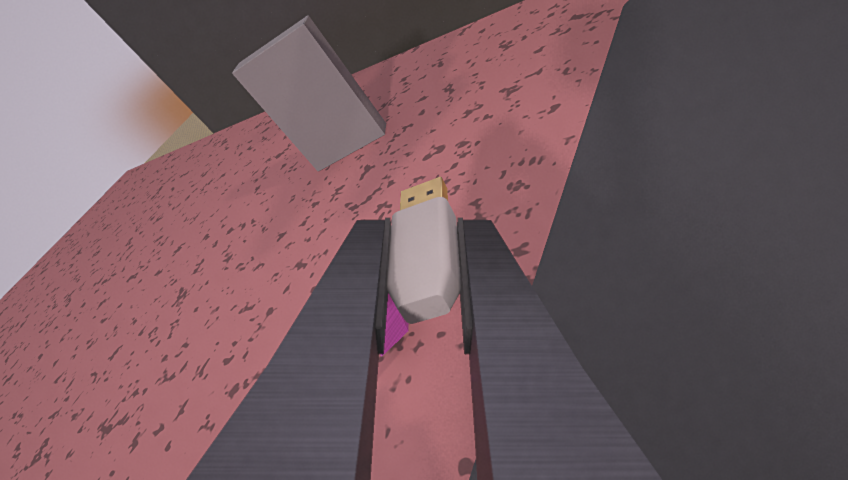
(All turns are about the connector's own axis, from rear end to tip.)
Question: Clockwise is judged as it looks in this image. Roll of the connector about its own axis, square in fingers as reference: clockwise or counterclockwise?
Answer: counterclockwise
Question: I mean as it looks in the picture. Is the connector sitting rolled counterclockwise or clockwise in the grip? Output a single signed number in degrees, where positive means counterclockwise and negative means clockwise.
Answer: 24
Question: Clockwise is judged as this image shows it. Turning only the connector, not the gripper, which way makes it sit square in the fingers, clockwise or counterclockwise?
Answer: clockwise
